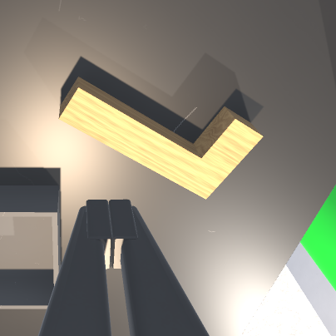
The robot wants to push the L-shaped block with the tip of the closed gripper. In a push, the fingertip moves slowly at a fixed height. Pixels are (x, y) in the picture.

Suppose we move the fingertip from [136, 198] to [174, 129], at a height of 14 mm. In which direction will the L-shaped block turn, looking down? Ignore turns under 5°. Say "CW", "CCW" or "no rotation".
CCW
